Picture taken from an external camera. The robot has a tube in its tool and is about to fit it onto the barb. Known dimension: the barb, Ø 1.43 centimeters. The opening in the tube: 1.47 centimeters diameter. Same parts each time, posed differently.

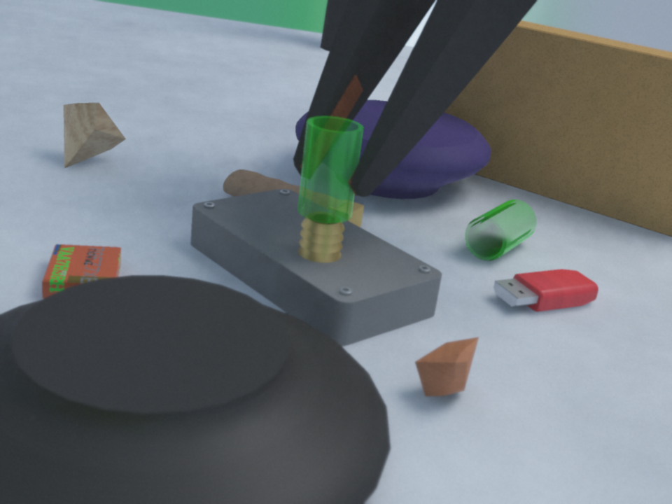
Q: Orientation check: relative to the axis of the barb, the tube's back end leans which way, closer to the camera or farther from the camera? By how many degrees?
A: 0°

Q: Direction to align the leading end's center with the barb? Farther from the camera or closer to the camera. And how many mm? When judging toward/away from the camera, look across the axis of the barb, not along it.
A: 0.0 mm

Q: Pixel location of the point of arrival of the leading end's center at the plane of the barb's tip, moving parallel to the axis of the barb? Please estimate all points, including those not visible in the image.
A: (324, 217)

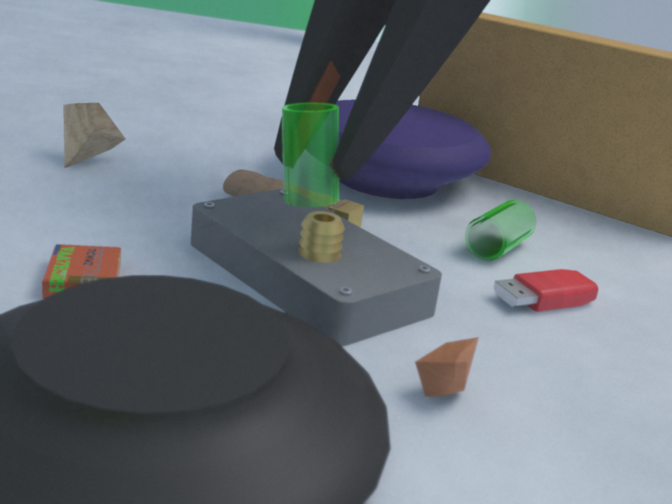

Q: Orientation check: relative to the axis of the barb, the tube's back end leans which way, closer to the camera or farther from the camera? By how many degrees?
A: farther, 5°

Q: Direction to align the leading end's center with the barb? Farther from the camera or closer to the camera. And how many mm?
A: farther, 2.2 mm

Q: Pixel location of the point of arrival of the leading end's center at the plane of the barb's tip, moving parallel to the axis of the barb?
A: (309, 218)

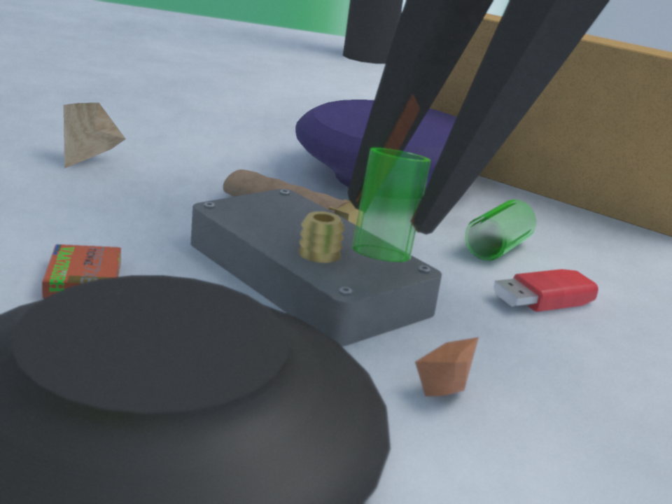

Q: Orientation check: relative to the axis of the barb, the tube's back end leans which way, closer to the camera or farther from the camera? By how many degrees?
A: farther, 10°

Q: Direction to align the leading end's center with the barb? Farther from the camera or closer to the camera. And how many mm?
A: farther, 26.5 mm

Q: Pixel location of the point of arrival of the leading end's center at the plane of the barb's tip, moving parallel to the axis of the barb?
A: (380, 258)

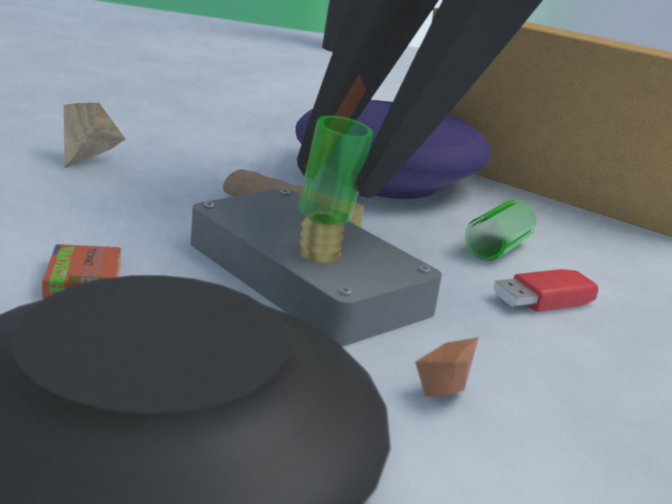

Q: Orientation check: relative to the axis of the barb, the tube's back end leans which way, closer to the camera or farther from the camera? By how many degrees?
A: closer, 3°

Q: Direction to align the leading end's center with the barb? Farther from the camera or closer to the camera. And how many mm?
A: farther, 0.1 mm

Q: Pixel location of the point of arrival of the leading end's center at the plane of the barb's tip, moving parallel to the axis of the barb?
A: (324, 218)

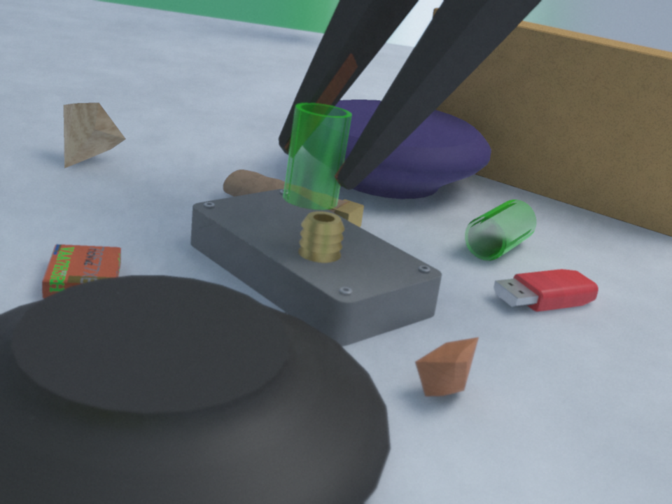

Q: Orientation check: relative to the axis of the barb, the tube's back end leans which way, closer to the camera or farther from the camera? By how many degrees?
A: farther, 3°

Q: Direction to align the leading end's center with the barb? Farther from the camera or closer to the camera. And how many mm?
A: farther, 0.7 mm

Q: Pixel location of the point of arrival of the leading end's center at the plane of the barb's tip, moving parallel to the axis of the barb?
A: (308, 216)

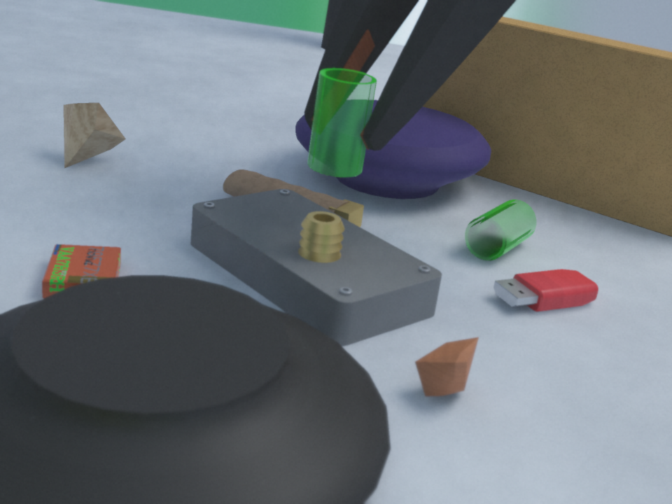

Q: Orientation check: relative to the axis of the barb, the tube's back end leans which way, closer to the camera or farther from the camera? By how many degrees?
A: closer, 1°

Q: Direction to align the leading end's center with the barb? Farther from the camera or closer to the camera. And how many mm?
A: closer, 2.3 mm

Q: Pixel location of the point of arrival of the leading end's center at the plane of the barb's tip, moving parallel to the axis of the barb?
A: (328, 215)

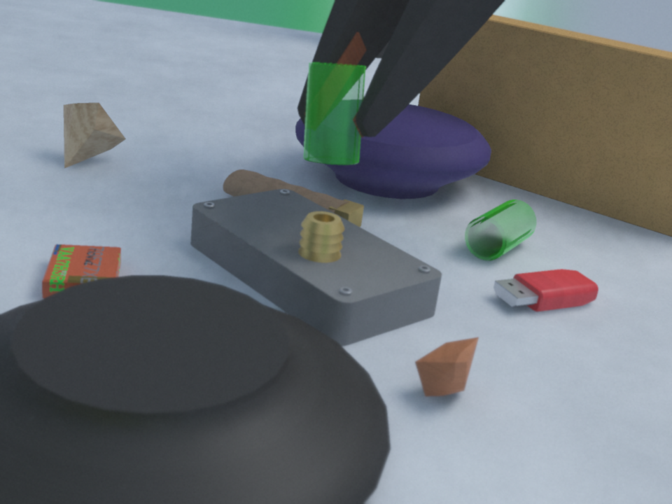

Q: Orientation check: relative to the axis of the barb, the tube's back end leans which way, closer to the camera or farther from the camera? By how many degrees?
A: farther, 10°

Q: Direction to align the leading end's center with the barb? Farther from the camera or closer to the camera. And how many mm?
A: 0.0 mm

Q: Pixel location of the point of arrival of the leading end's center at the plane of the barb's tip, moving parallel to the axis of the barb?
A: (324, 217)

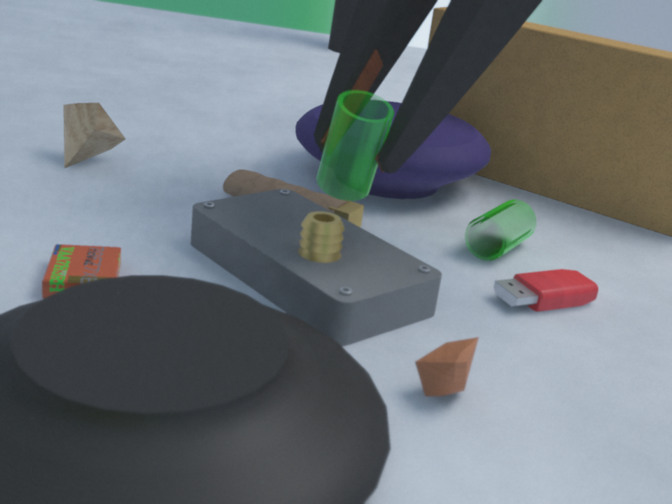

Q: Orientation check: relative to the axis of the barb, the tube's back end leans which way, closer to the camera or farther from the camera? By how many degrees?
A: closer, 16°

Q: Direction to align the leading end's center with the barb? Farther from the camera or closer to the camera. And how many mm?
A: closer, 2.9 mm

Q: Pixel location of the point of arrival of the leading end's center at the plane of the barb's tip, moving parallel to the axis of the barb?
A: (338, 216)
